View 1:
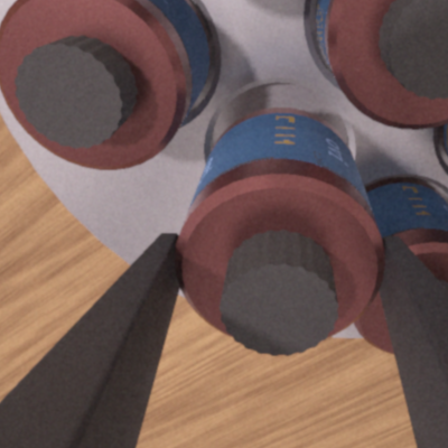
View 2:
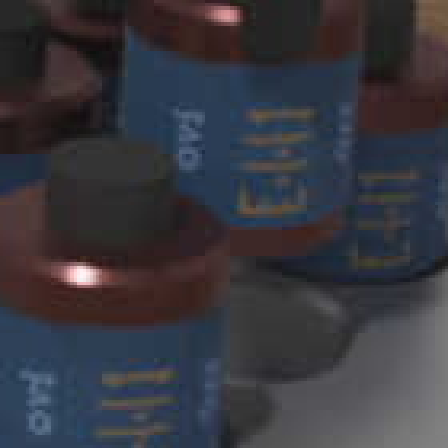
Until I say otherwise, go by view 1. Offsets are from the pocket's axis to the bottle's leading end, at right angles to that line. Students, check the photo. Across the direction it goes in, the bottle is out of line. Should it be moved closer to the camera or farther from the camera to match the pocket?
Farther

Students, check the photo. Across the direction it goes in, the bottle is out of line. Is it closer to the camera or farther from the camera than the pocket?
Closer
